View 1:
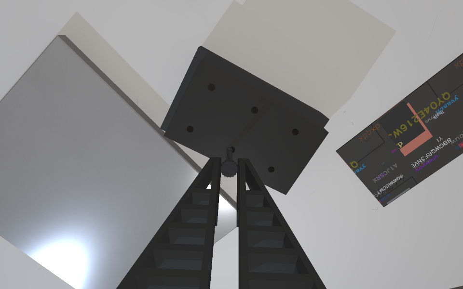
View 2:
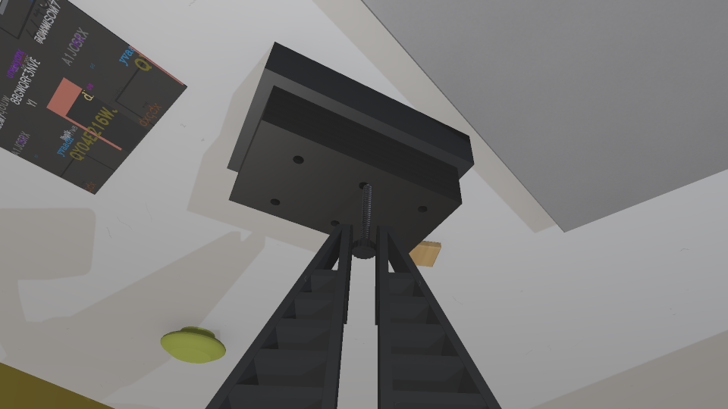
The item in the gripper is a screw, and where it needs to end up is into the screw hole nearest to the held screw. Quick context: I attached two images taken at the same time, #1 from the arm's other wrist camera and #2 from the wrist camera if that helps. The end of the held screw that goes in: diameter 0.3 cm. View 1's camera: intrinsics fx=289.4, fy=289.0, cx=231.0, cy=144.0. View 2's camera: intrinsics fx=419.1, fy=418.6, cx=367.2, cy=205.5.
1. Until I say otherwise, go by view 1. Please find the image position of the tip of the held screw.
(229, 149)

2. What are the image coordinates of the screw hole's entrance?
(231, 149)

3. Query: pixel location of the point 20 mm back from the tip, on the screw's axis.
(229, 164)

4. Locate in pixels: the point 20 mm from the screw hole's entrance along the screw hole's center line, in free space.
(232, 167)

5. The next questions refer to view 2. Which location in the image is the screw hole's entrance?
(363, 185)

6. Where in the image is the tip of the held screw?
(367, 186)

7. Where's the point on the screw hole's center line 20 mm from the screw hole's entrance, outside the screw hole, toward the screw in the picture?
(360, 235)

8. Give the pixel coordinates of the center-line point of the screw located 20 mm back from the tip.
(364, 238)

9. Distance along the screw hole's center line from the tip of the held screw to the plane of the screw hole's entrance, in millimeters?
0.2 mm

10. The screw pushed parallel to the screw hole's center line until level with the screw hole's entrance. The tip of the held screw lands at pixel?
(367, 186)

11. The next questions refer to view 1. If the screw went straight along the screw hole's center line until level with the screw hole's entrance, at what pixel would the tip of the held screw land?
(229, 149)

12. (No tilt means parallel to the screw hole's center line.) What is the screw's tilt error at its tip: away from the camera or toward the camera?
The tip is off by 3° away from the camera.

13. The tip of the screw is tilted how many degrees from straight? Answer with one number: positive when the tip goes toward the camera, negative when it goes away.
-3°

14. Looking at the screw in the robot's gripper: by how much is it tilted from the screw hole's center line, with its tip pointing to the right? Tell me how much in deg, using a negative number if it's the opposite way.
0
